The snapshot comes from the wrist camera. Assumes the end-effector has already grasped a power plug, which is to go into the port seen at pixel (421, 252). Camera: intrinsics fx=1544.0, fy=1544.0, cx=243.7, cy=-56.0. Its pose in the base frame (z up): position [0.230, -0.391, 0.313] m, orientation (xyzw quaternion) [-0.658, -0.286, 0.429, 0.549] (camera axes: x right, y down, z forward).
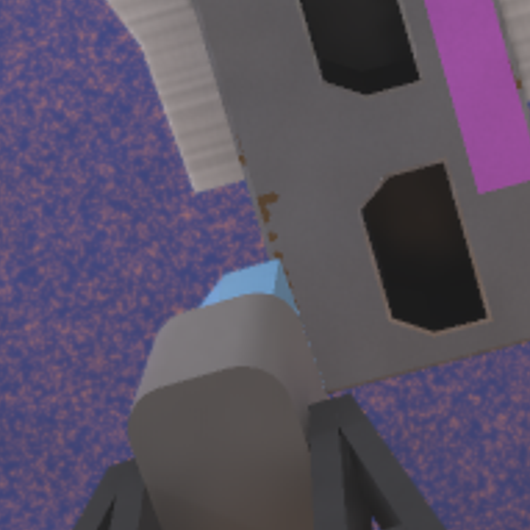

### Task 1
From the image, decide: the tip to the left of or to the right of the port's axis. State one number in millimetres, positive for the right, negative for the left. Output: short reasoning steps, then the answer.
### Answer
Tip at x=262, y=352, port at x=421, y=252
Gap along the axis ≈ 22.4 mm
Pushed straight in, it lands at x=266, y=289
Its miss has a component of 156.9 px to the left
Scale that way ≈ 7.1 px/mm
Offset = 156.9 / 7.1 = 22.1 mm
So: -22.1
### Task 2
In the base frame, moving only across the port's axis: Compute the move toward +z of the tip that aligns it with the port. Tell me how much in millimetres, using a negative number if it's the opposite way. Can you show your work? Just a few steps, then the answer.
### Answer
Move to the right ≈ 22.1 mm, along [0.52, 0.84, -0.17]
Move away from the viewer ≈ -3.9 mm, along [-0.17, -0.10, -0.98]
z: 22.1 × -0.17 + -3.9 × -0.98 = 0.1 mm
So: 0.1
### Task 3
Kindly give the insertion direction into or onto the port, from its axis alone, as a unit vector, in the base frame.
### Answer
[-0.84, 0.53, 0.09]
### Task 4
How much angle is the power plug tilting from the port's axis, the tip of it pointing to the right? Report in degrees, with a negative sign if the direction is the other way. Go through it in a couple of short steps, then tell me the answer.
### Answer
Tip at x=262, y=352
30 mm back along its center line: x=241, y=471
If it were straight, that would be at x=256, y=463
The difference has a component of 15.3 px to the left
At about 9.24 px/mm, that's 15.3 / 9.24 = 1.7 mm
Its rear end leans asin(1.7 / 30) = 3° that way, so its tip points to the right
So: 3
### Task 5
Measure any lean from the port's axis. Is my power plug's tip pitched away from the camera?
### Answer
No.
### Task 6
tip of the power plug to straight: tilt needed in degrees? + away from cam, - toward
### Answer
+2°
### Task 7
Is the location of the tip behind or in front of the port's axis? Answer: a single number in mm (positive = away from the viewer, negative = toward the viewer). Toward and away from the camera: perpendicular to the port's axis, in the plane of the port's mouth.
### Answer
3.9
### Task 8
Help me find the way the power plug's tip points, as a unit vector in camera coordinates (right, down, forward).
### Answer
[0.09, -0.17, 0.98]
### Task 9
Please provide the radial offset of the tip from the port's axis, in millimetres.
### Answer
22.4 mm
